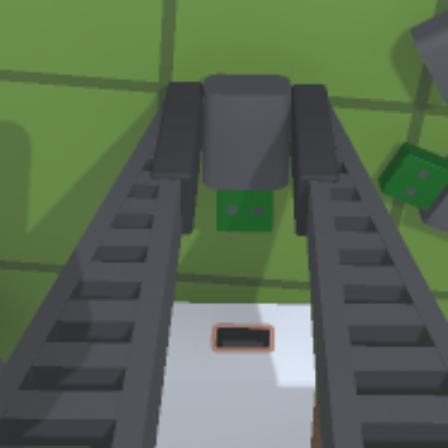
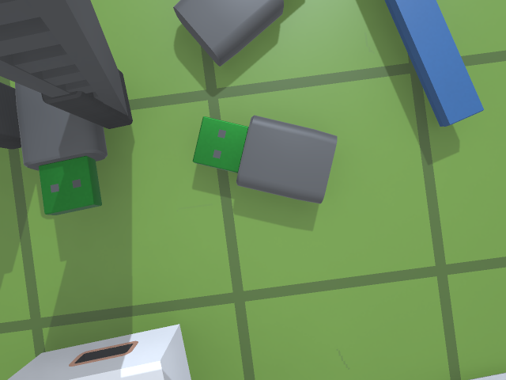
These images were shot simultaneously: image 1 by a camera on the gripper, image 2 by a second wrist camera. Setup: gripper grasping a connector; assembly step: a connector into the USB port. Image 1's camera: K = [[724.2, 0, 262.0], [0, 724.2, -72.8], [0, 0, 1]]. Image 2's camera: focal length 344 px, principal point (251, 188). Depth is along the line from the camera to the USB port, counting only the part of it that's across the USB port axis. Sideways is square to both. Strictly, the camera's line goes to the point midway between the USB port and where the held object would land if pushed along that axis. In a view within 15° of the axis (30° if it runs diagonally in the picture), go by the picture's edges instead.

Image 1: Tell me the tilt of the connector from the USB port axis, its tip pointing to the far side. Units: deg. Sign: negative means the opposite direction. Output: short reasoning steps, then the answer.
If it were straight, the connector would be seen about 44° from end-on
It's seen about 52° from end-on
Its tail end leans 52 - 44 = 8° to the far side, so its tip points to the near side
Final answer: -8

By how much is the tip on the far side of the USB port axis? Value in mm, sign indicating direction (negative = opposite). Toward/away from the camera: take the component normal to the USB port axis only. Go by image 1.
-0.1

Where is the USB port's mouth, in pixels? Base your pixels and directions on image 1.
(243, 338)

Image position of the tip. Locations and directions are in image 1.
(244, 225)

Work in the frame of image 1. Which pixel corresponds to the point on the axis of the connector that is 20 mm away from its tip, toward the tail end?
(246, 144)

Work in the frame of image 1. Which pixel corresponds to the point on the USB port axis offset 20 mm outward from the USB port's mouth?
(244, 276)

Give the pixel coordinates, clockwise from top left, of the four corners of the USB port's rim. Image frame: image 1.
(216, 327), (269, 328), (270, 348), (215, 347)

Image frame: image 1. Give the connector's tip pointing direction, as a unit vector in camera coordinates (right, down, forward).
[-0.02, 0.96, 0.27]

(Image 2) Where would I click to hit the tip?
(74, 210)

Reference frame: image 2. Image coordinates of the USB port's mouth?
(104, 353)

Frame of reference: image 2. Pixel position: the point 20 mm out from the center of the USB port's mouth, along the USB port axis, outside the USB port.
(87, 272)

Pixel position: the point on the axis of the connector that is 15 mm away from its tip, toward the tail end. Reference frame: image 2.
(65, 150)

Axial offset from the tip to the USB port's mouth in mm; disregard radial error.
35.3 mm

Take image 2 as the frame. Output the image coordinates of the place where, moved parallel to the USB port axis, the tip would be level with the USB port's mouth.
(104, 353)

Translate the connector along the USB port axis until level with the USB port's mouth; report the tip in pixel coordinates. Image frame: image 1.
(242, 338)

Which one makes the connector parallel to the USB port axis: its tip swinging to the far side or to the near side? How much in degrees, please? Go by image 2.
Far side, 7°

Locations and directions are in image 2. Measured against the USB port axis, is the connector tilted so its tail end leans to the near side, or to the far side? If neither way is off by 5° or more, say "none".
Far side
